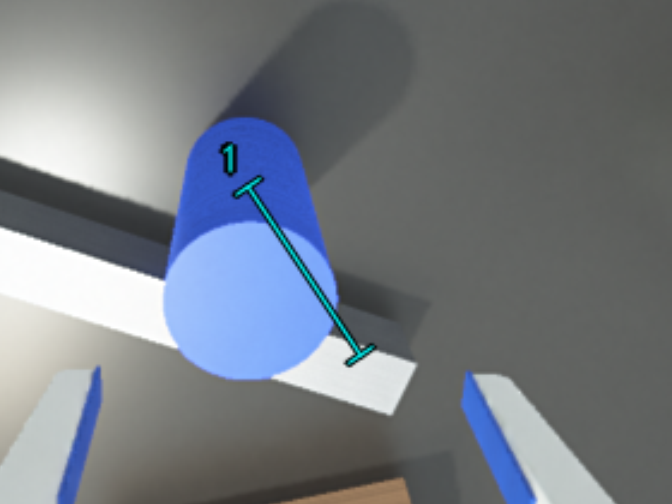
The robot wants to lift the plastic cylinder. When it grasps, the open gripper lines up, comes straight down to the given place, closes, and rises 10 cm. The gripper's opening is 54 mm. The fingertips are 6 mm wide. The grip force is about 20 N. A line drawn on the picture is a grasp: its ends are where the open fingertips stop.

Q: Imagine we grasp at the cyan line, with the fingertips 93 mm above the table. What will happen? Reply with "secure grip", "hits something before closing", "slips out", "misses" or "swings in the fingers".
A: slips out
